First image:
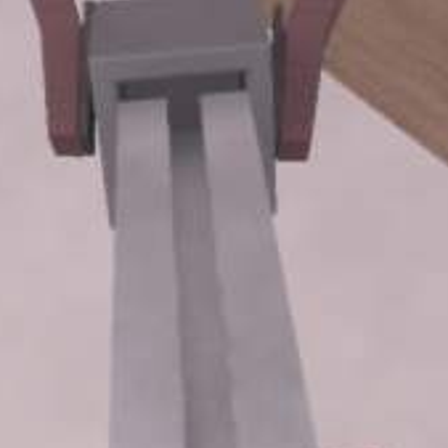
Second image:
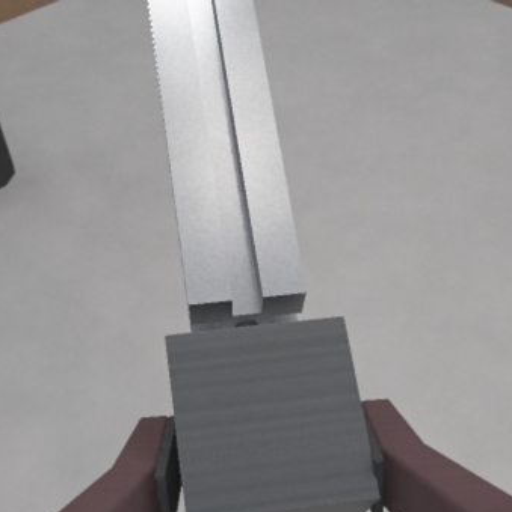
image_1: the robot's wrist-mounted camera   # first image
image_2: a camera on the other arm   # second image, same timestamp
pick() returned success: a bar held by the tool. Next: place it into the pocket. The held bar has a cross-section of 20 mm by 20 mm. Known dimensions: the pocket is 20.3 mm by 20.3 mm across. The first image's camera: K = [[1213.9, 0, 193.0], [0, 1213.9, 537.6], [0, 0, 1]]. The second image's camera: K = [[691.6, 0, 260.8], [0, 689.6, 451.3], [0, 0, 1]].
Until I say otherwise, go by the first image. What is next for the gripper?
It's lined up and straight, so slide it straight in.
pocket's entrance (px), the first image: [186, 141]
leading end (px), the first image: [188, 159]
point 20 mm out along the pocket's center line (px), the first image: [191, 193]
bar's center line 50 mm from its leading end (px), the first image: [201, 316]
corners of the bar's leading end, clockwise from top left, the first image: [118, 102], [247, 90], [253, 212], [132, 222]
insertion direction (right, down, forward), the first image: [-0.04, -0.64, 0.77]
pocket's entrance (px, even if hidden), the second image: [251, 361]
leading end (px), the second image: [246, 325]
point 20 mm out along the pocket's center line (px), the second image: [236, 263]
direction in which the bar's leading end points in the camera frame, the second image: [0.14, 0.95, -0.27]
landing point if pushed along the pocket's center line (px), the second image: [251, 361]
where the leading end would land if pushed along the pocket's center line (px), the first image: [186, 141]
